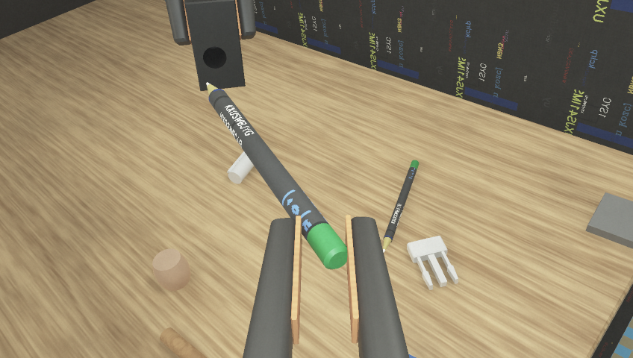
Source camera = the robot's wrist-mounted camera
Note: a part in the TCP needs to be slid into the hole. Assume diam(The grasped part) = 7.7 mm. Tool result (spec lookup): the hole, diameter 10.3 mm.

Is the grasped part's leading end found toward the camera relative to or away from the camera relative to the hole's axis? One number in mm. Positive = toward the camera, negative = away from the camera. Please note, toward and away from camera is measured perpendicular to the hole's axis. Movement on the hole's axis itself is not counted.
-7.2
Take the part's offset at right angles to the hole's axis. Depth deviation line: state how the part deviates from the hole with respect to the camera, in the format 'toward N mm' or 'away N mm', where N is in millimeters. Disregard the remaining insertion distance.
away 7.2 mm
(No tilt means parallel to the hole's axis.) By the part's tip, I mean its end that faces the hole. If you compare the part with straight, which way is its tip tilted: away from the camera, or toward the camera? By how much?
Away from the camera, 2 degrees
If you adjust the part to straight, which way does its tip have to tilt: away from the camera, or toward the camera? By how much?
Toward the camera, 2 degrees
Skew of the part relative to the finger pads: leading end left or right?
left
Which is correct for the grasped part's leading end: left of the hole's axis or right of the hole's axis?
left
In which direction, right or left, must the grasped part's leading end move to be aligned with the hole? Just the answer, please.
right
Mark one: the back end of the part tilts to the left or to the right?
right
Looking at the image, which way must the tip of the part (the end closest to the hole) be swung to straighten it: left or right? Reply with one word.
right
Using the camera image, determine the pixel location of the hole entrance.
(214, 57)
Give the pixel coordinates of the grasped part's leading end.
(207, 83)
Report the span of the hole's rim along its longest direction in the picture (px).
24 px
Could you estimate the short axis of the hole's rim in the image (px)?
22 px
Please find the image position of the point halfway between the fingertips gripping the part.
(323, 227)
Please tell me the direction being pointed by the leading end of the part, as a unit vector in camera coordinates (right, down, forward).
[-0.45, -0.52, 0.73]
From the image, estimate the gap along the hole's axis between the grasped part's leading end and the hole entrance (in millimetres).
10.3 mm
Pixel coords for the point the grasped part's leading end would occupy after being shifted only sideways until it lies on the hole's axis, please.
(216, 67)
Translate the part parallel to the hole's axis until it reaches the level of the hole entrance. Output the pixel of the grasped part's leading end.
(206, 73)
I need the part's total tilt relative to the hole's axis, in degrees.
14°
